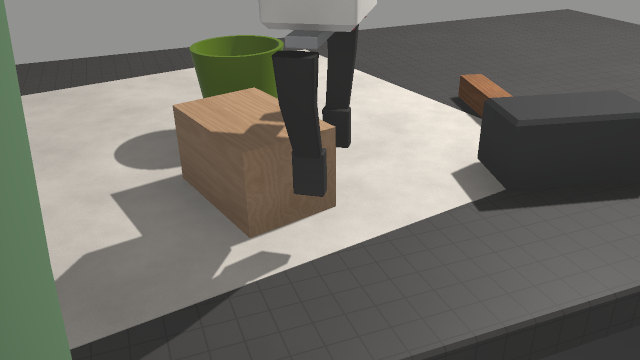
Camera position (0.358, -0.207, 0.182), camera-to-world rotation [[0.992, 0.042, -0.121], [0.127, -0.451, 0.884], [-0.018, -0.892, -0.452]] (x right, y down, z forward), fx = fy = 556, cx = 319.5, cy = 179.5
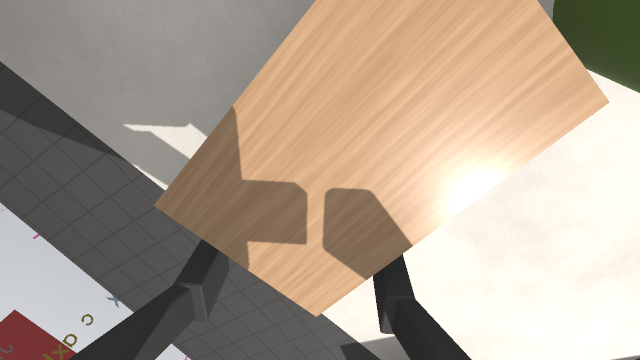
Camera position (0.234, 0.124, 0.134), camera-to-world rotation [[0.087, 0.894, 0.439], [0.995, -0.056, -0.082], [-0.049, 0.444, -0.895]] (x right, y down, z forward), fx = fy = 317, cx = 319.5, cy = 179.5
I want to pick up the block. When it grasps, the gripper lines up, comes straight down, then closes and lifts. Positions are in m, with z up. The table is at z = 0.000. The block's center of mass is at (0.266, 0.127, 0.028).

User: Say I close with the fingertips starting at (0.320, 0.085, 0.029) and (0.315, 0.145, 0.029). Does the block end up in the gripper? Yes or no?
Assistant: No

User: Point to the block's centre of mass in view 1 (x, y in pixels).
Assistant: (252, 154)
